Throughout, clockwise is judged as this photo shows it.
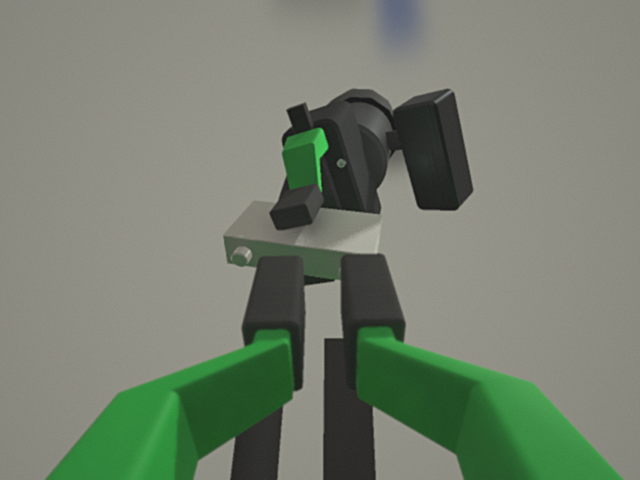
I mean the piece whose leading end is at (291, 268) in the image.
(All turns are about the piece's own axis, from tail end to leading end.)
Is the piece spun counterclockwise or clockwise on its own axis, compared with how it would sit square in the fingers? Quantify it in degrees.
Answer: clockwise, 20 degrees
